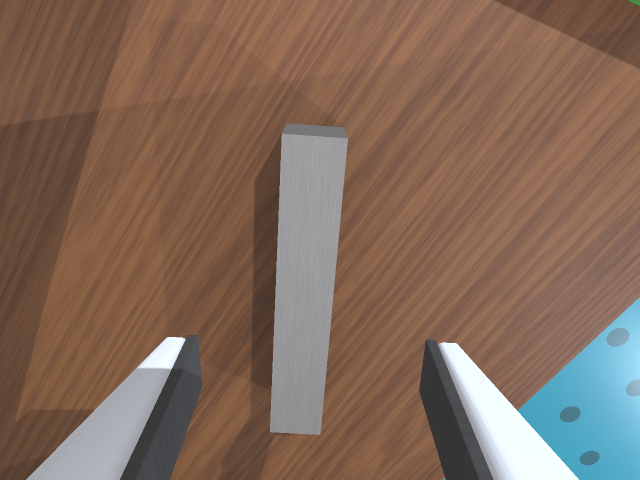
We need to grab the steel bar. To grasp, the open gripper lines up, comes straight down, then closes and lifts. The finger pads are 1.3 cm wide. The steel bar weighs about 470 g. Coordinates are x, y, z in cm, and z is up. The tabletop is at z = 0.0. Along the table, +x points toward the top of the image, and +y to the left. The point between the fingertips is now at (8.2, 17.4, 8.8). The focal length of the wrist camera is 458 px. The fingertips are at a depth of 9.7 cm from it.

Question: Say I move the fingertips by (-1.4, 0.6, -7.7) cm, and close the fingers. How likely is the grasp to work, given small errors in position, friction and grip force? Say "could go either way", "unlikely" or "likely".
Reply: likely

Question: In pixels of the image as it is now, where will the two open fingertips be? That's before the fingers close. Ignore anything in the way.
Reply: (237, 266) and (361, 269)

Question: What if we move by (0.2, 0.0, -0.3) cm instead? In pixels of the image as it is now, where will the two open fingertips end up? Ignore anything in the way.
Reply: (203, 345) and (419, 349)

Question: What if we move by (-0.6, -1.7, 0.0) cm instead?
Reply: (282, 382) and (497, 386)

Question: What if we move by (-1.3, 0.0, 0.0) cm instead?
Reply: (206, 410) and (417, 414)

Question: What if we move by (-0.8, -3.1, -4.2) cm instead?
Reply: (339, 295) and (493, 298)

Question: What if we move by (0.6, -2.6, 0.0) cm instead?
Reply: (324, 337) and (549, 341)
